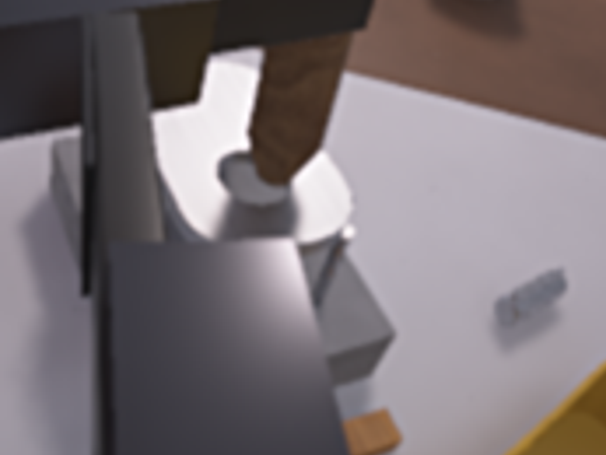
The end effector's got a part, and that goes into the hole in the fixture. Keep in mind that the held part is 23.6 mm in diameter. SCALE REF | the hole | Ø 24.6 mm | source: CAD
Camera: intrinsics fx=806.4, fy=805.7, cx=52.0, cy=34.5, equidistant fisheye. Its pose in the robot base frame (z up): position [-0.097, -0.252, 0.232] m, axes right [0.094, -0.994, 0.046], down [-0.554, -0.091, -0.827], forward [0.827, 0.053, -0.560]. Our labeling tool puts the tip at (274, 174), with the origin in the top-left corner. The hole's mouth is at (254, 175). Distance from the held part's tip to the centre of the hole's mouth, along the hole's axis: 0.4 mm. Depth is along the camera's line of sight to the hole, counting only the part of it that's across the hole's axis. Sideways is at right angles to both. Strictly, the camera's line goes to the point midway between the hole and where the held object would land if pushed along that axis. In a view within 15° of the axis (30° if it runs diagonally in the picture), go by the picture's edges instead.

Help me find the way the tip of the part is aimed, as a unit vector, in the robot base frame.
[-0.04, -0.01, -1.00]
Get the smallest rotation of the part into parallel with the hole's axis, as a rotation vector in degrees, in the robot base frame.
[1, -2, 0]
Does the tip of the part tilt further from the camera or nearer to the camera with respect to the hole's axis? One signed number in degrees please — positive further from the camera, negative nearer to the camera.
-2
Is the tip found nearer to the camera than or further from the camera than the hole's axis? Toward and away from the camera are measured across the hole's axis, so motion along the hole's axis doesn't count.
further
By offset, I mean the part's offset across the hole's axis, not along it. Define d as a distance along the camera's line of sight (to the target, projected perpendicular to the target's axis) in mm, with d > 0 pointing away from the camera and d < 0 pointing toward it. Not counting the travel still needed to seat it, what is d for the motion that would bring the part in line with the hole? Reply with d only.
-3
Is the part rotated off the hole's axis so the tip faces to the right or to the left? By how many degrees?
right, 1°
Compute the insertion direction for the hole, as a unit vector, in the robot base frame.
[0.00, 0.00, -1.00]
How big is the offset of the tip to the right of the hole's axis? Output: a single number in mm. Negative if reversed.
6
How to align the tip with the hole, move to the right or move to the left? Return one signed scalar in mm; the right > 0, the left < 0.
-6
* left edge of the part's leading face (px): (256, 169)
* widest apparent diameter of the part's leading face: 39 px
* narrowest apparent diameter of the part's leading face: 24 px
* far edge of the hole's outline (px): (261, 150)
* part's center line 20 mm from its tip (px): (288, 122)
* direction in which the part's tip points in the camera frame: [-0.04, 0.85, 0.52]
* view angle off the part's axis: 51°
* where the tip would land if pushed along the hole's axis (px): (274, 175)
